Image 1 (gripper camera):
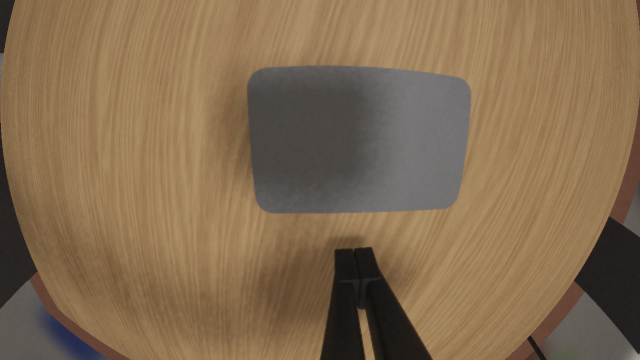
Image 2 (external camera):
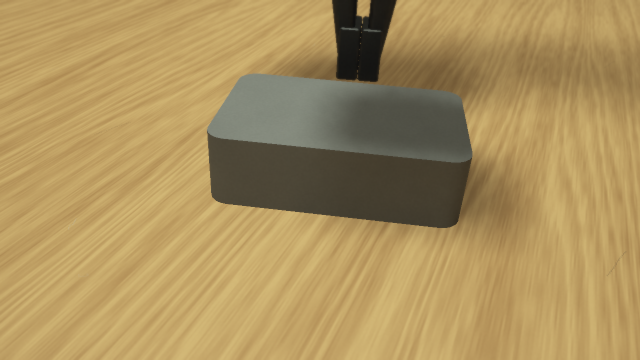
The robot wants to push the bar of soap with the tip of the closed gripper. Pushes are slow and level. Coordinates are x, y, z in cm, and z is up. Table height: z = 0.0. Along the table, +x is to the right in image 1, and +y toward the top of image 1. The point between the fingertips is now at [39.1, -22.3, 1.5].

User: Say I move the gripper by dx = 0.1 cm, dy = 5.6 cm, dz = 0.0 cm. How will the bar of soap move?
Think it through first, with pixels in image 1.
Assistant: The push goes from [352, 263] to [363, 142].
In image 1, it goes mostly up.
The center of mass is at [361, 137].
The push's line passes through the center of mass.
Pushing up, through the center of mass, slides it with almost no turn.
Answer: It slides along with almost no turn.
